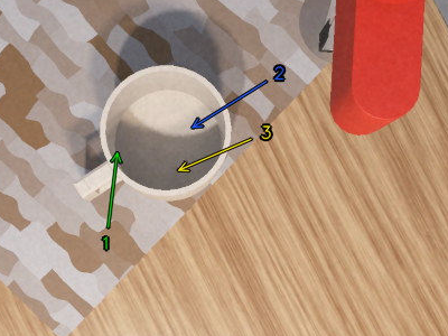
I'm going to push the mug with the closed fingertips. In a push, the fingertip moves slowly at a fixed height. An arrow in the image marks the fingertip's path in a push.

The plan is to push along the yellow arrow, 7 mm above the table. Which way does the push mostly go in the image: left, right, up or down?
left

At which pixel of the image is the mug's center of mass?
[160, 142]

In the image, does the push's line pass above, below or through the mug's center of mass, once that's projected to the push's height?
Below it

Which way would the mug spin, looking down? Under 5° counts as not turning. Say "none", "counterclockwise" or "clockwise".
clockwise
